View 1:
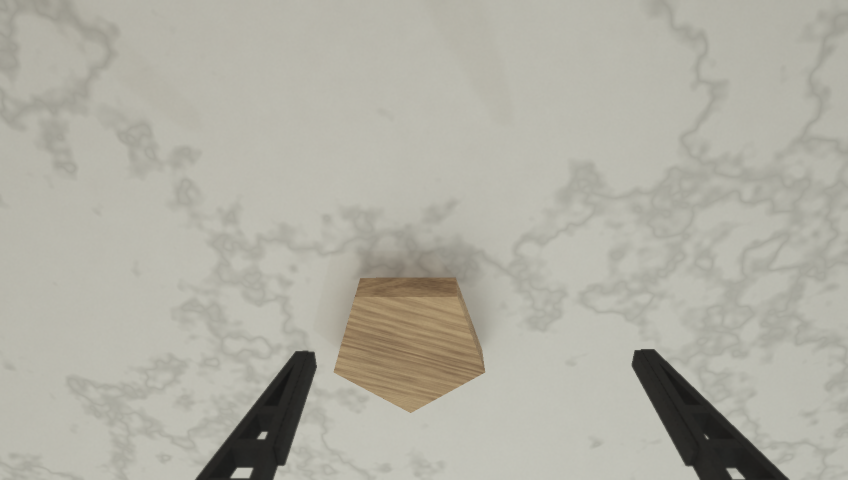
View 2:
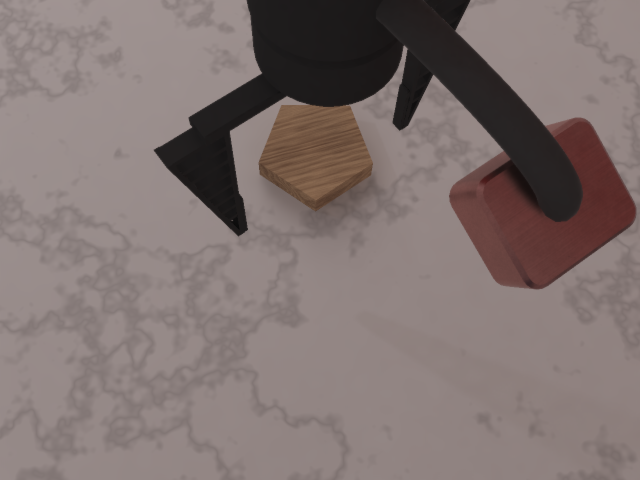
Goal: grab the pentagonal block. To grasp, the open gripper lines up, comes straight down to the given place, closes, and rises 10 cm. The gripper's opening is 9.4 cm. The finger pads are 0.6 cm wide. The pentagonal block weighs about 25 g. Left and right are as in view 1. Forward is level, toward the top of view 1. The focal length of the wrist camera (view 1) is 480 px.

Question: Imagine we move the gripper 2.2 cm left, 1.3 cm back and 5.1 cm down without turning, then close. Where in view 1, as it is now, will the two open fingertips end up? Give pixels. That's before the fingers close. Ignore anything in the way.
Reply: [293, 299] and [523, 298]

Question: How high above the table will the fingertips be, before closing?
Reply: 0.9 cm

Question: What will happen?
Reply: It's held firmly, and lifts cleanly.
